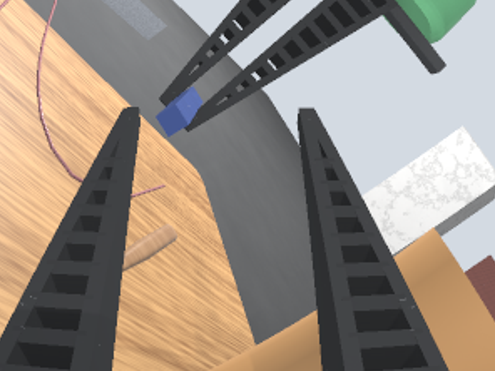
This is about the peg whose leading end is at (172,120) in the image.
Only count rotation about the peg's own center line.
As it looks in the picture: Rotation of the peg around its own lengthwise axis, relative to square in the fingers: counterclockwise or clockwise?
clockwise
